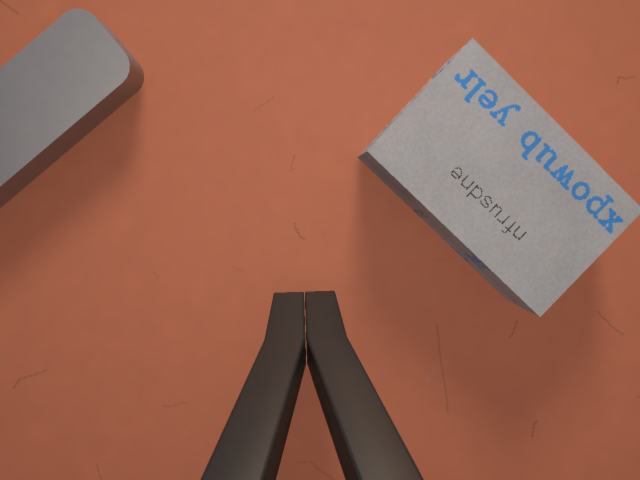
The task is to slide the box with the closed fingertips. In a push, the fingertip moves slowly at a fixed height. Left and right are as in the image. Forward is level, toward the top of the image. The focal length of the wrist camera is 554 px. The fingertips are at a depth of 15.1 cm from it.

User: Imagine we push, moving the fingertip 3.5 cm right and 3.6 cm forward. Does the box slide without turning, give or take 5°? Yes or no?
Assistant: No

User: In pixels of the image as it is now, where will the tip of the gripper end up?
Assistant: (432, 173)

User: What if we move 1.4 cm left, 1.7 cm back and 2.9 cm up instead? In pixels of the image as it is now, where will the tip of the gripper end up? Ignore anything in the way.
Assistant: (240, 406)
